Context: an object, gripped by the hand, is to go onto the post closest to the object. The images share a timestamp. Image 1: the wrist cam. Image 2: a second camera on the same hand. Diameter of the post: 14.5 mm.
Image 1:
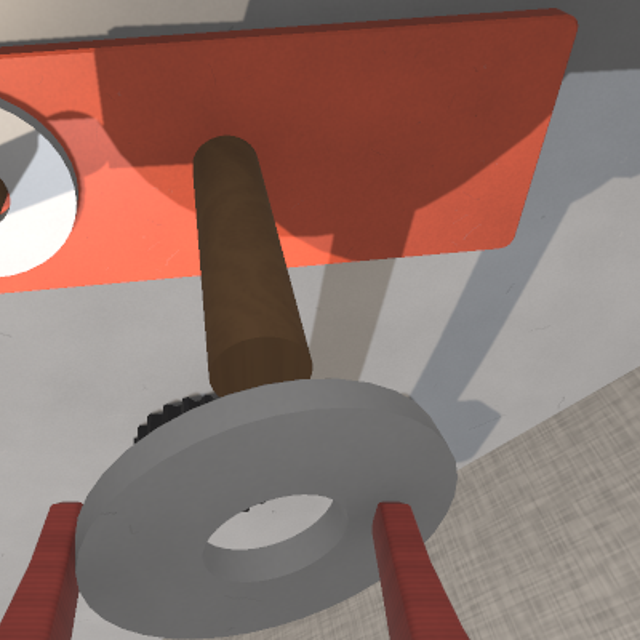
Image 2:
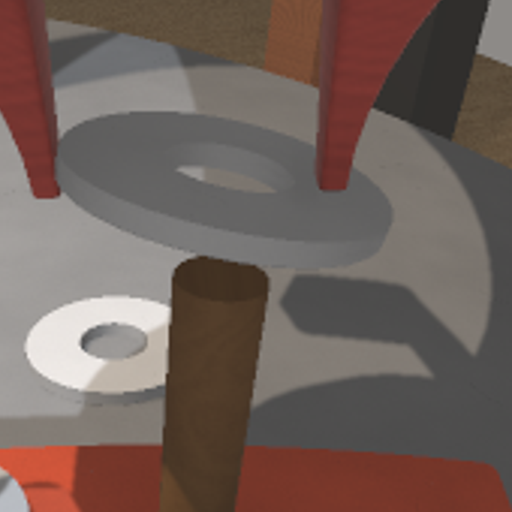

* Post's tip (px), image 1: [261, 373]
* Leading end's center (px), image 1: [267, 508]
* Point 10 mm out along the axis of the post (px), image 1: [271, 436]
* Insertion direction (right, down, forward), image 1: [-0.09, -0.59, 0.80]
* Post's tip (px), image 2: [221, 277]
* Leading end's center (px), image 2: [223, 191]
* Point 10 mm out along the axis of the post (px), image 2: [227, 221]
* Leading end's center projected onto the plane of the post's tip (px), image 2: [212, 291]
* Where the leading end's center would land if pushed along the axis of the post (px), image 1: [250, 395]
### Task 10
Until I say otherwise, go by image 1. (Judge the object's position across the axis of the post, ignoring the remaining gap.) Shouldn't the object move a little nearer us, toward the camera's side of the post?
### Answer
Yes
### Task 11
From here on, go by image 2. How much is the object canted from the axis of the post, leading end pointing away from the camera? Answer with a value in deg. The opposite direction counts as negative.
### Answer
-2
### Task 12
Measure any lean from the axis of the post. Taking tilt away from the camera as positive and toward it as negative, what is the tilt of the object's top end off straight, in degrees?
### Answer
+2°
